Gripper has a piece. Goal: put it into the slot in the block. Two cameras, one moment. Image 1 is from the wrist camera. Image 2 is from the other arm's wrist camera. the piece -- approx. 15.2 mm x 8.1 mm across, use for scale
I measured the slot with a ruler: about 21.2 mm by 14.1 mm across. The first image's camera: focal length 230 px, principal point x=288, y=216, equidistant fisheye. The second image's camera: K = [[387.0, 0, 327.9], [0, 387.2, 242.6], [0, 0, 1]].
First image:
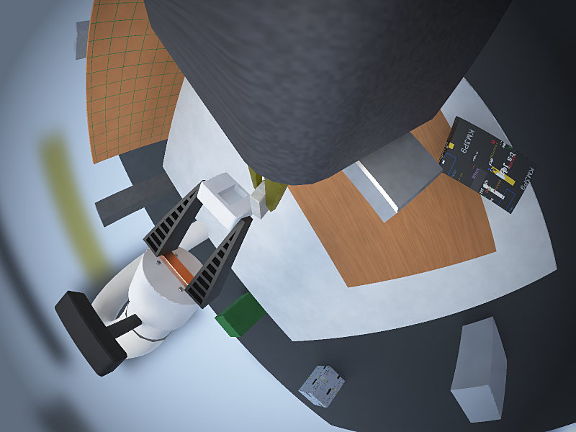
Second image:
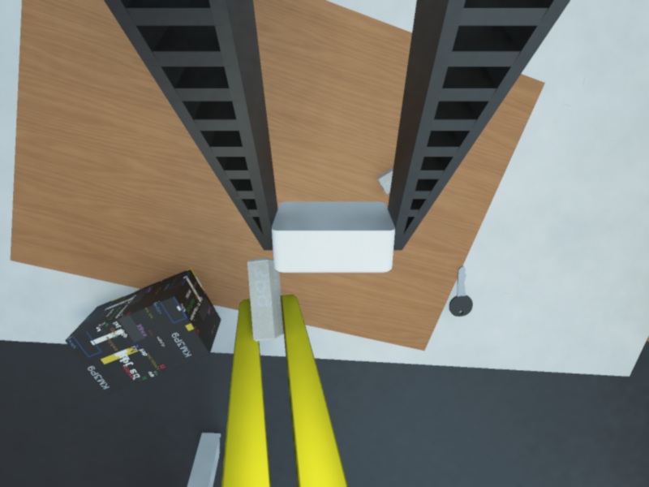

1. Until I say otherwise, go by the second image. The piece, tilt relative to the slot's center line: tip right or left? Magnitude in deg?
left, 3 deg
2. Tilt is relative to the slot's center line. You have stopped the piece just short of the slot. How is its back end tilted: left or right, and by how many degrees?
Right, 3°
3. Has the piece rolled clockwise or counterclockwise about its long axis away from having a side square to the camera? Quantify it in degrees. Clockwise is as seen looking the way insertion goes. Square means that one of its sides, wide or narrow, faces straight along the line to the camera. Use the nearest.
counterclockwise, 17 deg
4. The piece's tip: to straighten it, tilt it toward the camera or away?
Toward, by 32°.
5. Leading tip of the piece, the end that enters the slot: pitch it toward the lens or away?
Toward the lens
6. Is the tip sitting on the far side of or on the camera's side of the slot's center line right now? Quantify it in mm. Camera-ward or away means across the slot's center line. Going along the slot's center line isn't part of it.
far side, 7.9 mm
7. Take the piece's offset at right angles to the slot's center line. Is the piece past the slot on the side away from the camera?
Yes
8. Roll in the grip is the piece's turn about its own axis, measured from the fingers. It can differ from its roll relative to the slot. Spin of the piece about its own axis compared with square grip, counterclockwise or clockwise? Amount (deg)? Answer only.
counterclockwise, 21 deg
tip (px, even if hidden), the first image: x=262, y=209
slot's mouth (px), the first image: x=232, y=194
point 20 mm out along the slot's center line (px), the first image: x=241, y=175
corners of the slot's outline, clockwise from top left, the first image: x=217, y=193, x=235, y=184, x=247, y=195, x=229, y=205
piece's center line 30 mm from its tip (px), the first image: x=261, y=191
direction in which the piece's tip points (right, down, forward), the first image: [-0.07, 0.36, 0.93]
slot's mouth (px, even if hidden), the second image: x=326, y=253
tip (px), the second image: x=263, y=259
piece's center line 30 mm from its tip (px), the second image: x=269, y=336
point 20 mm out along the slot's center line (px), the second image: x=327, y=298
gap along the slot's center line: 5.4 mm
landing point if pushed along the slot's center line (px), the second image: x=262, y=247
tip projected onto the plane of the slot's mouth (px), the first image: x=259, y=213
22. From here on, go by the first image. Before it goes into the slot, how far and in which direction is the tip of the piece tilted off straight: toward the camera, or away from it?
28° away from the camera
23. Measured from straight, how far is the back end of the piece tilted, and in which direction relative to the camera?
28°, toward the camera
